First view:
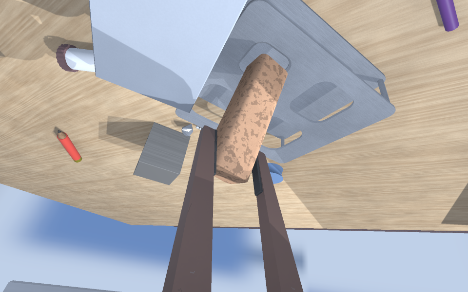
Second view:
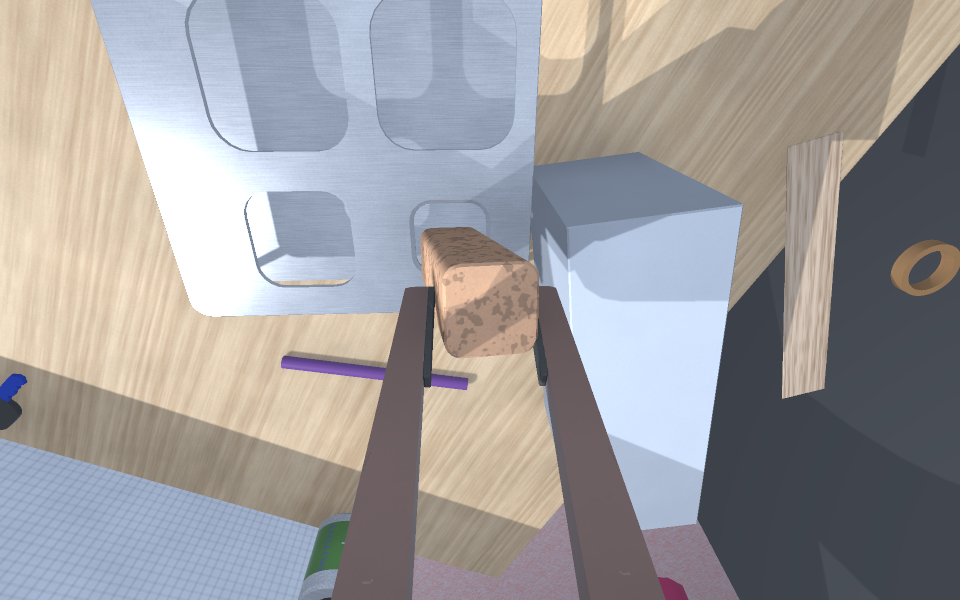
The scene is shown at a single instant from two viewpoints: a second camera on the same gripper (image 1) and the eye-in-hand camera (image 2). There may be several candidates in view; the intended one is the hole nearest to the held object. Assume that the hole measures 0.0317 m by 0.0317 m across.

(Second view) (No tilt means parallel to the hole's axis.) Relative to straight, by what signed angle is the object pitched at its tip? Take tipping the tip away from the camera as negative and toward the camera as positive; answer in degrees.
-13°

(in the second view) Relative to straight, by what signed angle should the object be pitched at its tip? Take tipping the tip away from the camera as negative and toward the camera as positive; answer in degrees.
+13°

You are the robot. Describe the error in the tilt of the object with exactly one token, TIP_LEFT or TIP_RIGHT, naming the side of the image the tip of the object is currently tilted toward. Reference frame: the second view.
TIP_LEFT

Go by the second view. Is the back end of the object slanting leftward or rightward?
It slants rightward.

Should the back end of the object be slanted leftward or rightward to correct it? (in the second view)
It should be slanted leftward.

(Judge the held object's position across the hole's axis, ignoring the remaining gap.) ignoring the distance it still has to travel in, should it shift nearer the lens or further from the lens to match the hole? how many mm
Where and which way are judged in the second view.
nearer the lens, 4.5 mm
